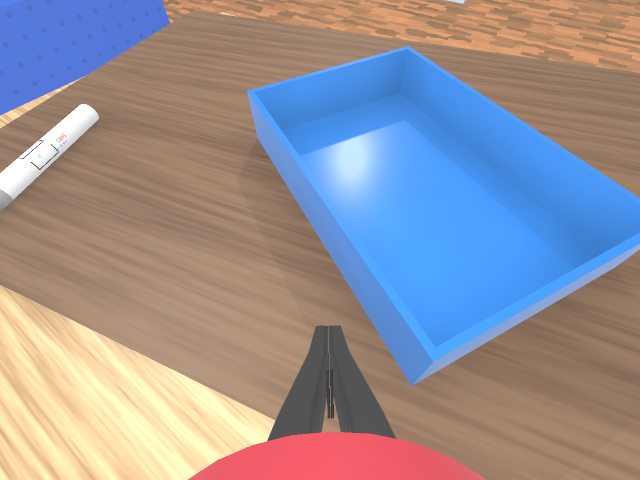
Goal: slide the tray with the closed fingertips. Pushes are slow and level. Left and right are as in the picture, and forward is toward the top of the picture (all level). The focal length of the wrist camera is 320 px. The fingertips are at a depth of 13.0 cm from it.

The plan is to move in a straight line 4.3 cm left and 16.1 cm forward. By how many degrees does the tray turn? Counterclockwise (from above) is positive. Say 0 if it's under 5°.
0

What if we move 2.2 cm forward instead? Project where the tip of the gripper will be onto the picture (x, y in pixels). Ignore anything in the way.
(327, 295)

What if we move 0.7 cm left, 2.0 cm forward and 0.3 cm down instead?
(313, 303)
